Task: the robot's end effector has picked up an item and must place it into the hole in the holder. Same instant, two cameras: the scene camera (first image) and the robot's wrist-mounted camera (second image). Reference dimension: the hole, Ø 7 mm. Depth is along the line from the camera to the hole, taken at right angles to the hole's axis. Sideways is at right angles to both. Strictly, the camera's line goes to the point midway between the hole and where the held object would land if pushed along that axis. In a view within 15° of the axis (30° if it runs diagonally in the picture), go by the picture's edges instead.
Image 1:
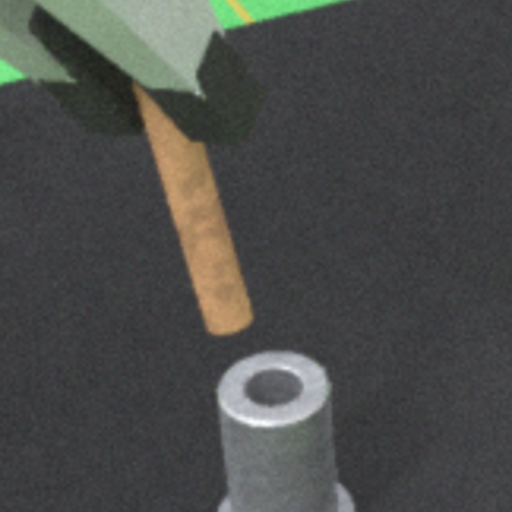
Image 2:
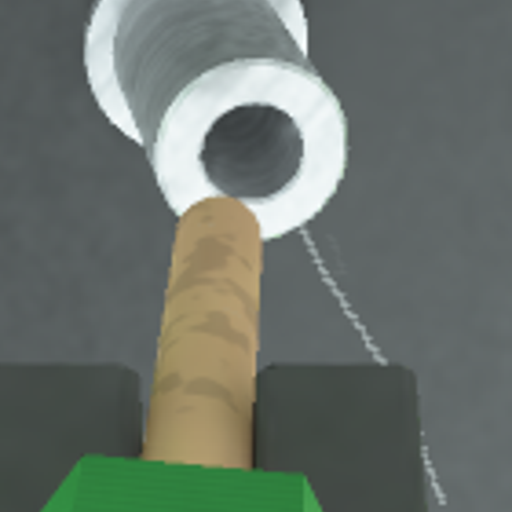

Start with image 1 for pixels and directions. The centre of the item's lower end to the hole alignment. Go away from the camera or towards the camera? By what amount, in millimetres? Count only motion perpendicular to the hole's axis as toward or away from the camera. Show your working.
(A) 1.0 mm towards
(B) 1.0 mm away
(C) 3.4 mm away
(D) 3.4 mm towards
Image 1: tip at (229, 321), hole at (273, 385)
Image 2: tip at (219, 235), hole at (253, 153)
Let g be the gap along the axis, d the offset away from image 1's camera, and s the offset to the right in image 1
s ≈ -4.2 mm
In image 1 it looks 7.8 mm out along the axis: 0.76 g + 0.65 d + 0.01 s = 7.8
In image 2 it looks 3.5 mm out along the axis: 0.42 g - 0.9 d - 0.11 s = 3.5
Solving: g = 9.4 mm, d = 1.0 mm
So: A
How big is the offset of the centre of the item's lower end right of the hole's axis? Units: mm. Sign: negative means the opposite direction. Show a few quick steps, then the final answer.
Tip at (229, 321), hole at (273, 385)
Gap along the axis ≈ 9.4 mm
Pushed straight in, it lands at (236, 384)
Its miss has a component of 36.3 px left
Scale that way ≈ 8.55 px/mm
Offset = 36.3 / 8.55 = 4.2 mm
So: -4.2
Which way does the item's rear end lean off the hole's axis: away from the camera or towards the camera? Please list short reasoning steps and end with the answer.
If it were straight, the item would be seen about 52° from end-on
It's seen about 62° from end-on
Its rear end leans 62 - 52 = 10° away from the camera, so its tip points towards the camera
So: away
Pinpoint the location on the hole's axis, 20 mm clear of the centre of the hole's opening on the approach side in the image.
(260, 248)
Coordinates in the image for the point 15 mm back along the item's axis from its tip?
(195, 207)
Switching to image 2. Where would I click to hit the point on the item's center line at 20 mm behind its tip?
(205, 374)
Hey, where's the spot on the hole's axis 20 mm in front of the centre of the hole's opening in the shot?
(322, 280)
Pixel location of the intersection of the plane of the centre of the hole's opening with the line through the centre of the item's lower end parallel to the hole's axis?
(193, 178)
